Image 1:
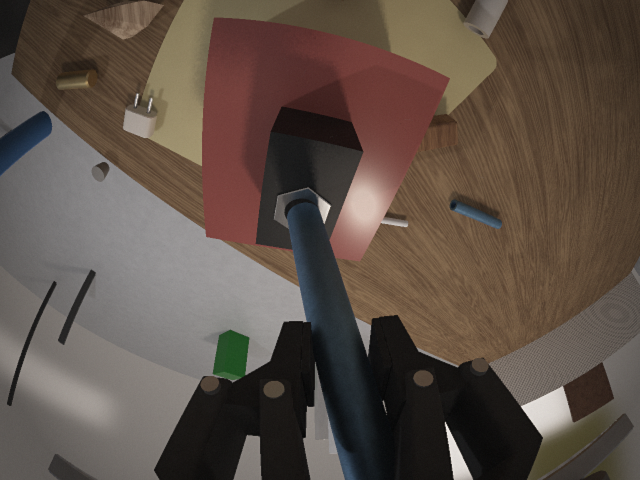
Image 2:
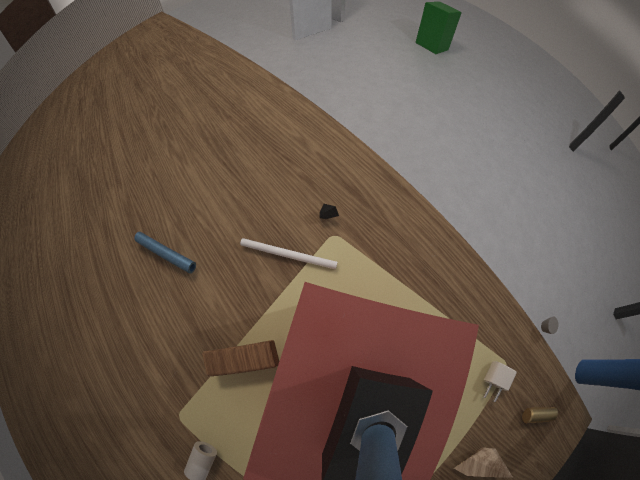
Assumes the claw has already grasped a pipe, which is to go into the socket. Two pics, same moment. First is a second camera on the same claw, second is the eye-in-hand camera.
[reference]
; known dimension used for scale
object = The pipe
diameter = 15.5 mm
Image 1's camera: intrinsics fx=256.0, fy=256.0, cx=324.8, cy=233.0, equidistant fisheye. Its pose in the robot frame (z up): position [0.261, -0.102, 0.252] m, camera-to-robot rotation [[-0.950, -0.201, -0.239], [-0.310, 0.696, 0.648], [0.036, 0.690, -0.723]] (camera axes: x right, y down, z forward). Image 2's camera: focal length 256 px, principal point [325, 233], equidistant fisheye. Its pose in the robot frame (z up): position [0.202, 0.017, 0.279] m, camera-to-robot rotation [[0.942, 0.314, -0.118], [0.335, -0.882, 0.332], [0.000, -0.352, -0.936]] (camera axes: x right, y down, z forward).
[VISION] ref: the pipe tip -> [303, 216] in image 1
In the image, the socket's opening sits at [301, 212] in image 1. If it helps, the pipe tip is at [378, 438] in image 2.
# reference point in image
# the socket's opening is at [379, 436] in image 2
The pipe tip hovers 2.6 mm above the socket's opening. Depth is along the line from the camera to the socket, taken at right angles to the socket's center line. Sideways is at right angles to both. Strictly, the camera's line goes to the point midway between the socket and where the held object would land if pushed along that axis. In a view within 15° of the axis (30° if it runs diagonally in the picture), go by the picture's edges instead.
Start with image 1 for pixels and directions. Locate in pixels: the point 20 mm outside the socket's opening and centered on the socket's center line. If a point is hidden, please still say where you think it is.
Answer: [300, 243]

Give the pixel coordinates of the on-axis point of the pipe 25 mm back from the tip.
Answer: [313, 256]

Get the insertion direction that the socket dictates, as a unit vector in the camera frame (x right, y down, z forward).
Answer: [-0.04, -0.69, 0.72]

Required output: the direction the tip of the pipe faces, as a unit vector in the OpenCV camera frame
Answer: [-0.22, -0.68, 0.70]

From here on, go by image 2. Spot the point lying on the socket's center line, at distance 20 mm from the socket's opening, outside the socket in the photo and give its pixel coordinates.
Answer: [388, 454]

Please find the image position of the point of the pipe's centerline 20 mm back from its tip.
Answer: [378, 457]

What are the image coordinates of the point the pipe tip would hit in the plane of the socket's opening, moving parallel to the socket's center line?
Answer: [377, 436]

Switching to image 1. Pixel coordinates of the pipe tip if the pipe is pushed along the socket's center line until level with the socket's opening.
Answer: [304, 212]
